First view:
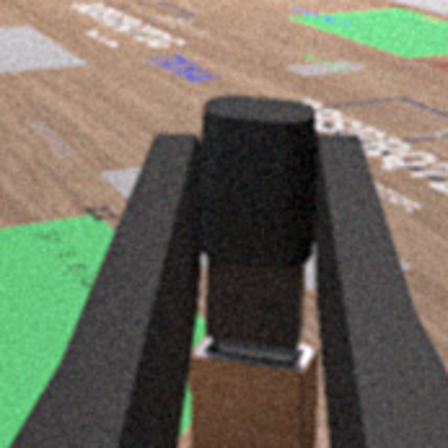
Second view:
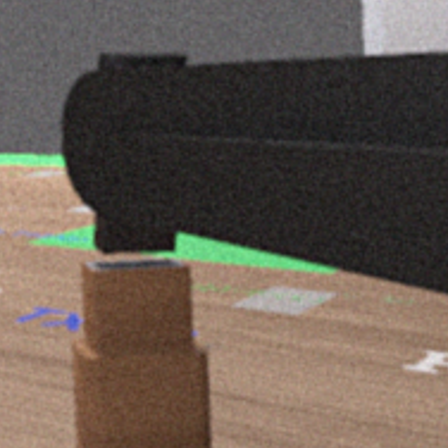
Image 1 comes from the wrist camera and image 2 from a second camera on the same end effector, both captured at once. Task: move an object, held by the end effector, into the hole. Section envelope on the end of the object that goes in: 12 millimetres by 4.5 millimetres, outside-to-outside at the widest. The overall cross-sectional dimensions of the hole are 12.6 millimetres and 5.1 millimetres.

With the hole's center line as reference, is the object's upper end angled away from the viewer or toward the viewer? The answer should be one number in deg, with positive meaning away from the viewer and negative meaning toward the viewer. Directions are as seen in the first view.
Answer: -6

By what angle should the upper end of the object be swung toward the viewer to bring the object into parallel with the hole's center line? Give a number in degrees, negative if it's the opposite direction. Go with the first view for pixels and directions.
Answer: -6

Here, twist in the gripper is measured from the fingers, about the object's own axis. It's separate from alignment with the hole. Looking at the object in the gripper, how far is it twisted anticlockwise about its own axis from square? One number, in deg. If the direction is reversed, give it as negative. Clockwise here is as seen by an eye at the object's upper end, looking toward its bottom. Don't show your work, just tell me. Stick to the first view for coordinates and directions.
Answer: -12

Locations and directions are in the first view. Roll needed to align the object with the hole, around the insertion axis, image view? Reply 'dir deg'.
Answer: cw 7

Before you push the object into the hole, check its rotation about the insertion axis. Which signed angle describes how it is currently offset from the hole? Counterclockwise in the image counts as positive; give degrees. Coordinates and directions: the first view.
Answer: +7°

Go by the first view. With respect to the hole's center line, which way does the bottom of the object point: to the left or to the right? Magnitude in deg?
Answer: 1° left

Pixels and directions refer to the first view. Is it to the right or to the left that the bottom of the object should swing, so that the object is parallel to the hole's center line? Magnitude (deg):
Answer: 1° right

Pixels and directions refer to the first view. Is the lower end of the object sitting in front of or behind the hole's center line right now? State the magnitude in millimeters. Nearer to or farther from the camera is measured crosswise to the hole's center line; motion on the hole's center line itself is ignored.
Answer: 0.0 mm

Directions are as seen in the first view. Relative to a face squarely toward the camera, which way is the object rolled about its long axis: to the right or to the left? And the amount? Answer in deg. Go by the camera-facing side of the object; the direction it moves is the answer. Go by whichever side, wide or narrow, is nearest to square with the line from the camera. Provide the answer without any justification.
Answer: 12° left
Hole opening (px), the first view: (254, 351)
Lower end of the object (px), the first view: (254, 335)
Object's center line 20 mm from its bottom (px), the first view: (257, 193)
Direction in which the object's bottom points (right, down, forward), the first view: [-0.03, 0.91, 0.41]
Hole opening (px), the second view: (134, 264)
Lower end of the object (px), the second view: (134, 250)
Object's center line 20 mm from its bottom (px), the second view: (139, 124)
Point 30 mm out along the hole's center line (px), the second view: (126, 74)
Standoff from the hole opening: 2.2 mm
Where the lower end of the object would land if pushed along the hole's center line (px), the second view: (134, 264)
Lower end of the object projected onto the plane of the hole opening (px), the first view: (254, 351)

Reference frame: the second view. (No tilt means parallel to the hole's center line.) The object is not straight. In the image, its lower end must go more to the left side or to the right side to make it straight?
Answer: right
